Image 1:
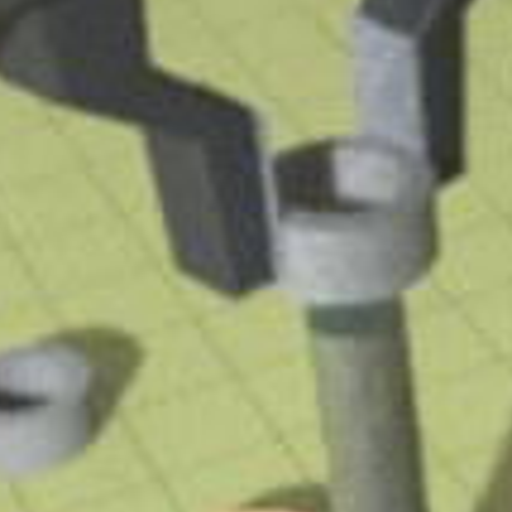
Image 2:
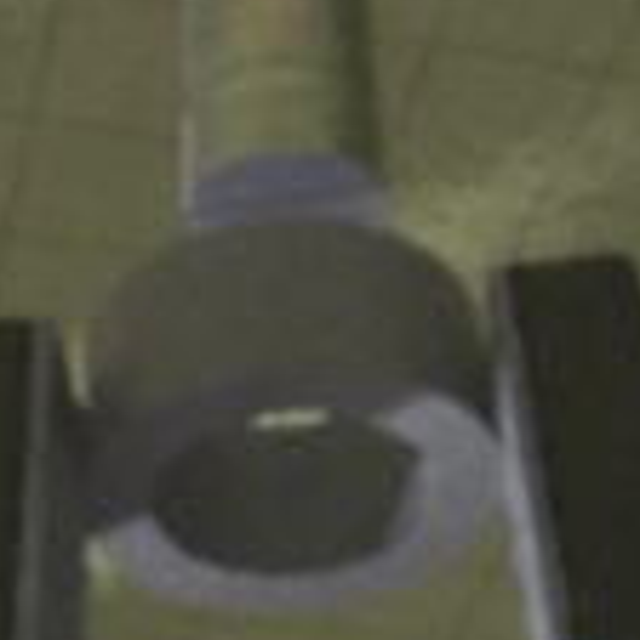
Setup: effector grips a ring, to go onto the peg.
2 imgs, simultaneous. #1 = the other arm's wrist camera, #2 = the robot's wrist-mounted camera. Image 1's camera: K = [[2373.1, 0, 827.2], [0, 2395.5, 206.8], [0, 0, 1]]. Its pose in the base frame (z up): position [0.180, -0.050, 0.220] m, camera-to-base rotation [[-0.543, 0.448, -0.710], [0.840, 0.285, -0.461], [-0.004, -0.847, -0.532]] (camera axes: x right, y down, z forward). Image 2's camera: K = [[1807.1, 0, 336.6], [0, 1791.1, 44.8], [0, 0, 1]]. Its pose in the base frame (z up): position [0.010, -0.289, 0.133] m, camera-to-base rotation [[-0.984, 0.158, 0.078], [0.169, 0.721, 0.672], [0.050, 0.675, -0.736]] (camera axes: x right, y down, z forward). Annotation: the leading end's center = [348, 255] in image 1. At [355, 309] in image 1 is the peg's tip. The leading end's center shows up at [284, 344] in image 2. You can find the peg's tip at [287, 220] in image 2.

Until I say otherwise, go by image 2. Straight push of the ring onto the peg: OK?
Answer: Yes. It's lined up and straight, so guide it straight on.
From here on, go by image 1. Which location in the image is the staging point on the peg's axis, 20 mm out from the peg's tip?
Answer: [334, 157]
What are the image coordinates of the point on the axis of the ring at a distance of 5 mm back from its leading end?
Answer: [344, 216]
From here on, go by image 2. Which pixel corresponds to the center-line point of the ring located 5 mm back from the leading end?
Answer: [289, 424]
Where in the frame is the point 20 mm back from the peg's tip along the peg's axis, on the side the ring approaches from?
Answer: [299, 540]
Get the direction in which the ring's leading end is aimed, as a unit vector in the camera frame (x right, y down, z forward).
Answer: [-0.07, -0.68, 0.73]
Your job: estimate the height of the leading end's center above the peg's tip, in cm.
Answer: 0.79 cm
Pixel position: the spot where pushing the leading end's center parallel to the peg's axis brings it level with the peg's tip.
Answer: [280, 230]
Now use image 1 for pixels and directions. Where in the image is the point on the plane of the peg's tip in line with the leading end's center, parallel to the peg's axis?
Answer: [356, 313]
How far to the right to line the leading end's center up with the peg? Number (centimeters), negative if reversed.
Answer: -0.01
